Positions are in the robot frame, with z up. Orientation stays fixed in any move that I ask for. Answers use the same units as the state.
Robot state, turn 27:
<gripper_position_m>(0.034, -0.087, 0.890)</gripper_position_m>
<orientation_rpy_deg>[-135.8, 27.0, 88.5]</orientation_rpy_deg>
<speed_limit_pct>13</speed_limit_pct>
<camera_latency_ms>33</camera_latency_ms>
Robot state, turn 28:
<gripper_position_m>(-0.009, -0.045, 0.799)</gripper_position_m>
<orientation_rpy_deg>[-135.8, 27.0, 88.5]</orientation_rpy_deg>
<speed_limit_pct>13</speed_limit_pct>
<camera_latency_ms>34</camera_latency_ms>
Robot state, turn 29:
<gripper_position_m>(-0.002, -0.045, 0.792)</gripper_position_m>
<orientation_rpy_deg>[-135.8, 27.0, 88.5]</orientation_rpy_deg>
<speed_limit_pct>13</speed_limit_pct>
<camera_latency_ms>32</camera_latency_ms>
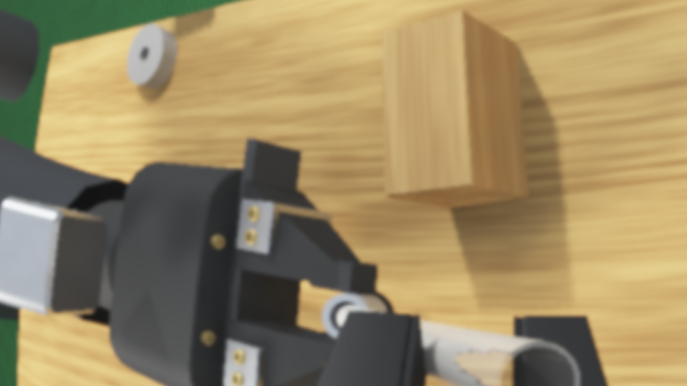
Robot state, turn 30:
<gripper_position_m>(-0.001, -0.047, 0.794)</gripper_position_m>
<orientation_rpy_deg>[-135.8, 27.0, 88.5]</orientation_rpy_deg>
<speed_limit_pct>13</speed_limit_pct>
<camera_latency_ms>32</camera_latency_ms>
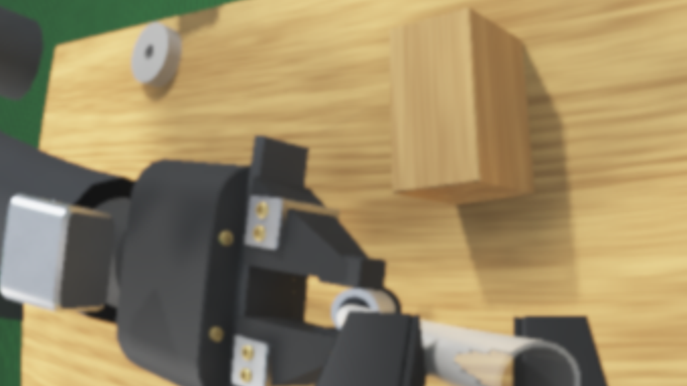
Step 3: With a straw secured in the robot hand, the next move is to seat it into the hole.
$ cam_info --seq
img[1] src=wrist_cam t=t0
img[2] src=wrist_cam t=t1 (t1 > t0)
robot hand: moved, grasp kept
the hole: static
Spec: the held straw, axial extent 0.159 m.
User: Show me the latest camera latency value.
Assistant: 32 ms
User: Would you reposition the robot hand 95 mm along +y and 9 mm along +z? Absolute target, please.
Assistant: (-0.001, 0.048, 0.803)
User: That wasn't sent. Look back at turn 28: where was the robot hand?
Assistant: (-0.009, -0.045, 0.799)
